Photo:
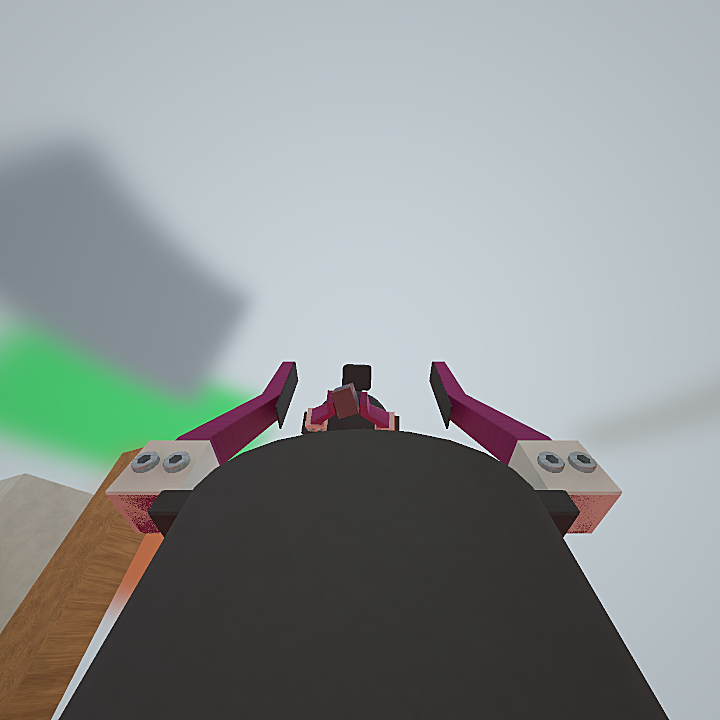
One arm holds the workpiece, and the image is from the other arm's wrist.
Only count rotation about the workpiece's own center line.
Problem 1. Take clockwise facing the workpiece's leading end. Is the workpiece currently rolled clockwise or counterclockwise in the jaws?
Counterclockwise
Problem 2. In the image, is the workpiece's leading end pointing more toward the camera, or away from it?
Toward
